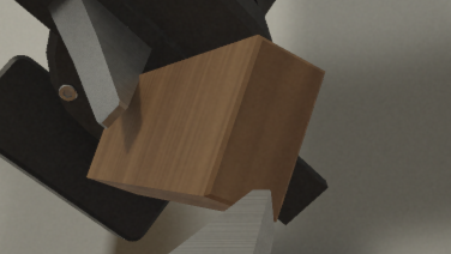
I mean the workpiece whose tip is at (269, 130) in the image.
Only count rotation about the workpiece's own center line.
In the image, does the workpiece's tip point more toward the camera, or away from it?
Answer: Toward
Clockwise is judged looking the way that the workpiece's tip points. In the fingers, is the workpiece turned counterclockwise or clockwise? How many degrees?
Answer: Clockwise, 18 degrees
